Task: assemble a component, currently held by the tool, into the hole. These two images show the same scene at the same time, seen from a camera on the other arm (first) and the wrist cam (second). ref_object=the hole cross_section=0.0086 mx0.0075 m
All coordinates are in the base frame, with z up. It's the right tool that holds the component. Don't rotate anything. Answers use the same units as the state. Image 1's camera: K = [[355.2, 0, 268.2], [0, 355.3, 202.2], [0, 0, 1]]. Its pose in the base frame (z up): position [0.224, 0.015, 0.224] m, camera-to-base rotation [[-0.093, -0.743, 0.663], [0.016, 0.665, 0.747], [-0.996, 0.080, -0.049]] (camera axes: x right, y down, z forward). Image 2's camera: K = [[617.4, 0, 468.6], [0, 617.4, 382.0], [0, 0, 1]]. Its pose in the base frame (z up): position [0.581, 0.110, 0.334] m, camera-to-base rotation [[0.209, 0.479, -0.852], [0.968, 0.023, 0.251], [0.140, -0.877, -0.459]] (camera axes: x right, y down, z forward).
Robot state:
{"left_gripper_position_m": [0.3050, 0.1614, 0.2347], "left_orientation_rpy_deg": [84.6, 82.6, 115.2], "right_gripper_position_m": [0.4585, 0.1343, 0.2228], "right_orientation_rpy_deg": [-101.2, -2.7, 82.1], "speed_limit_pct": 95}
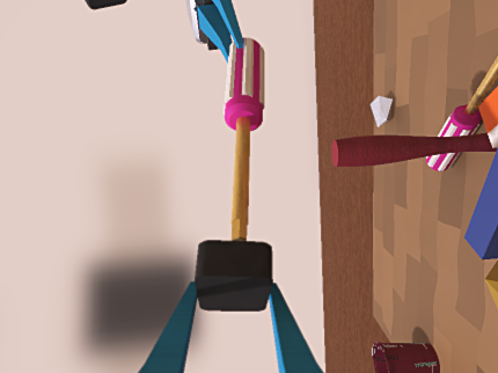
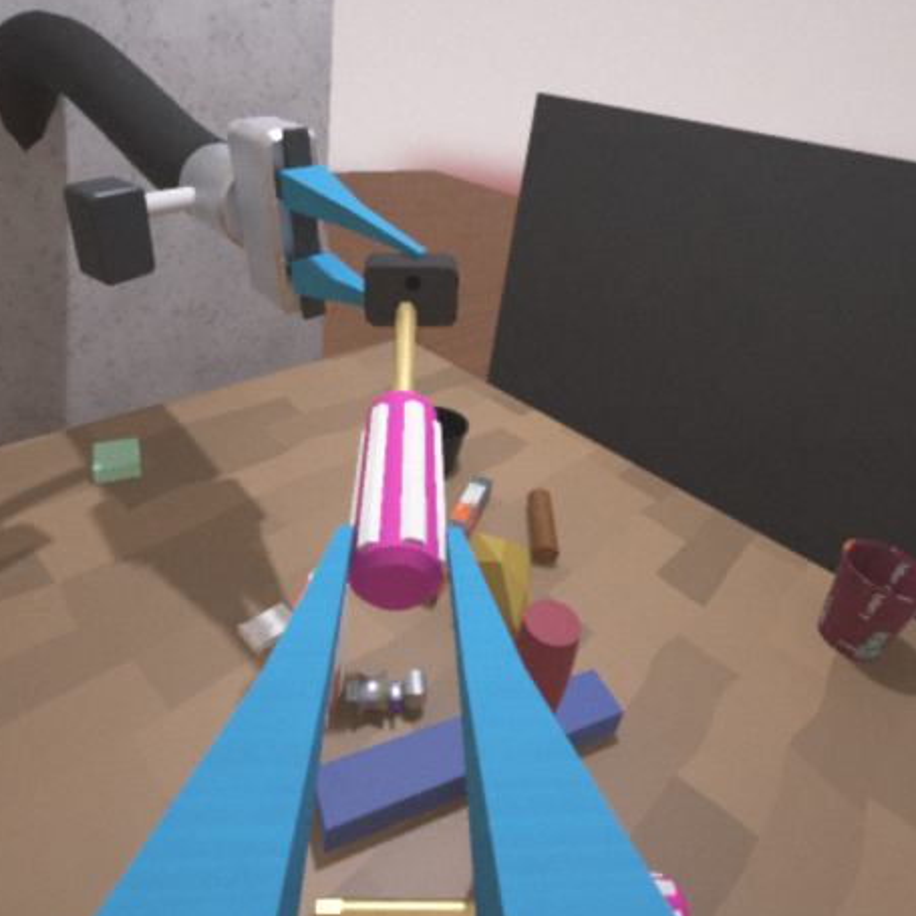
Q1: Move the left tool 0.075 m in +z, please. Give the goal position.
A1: [0.3050, 0.1614, 0.3097]
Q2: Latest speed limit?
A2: 95%
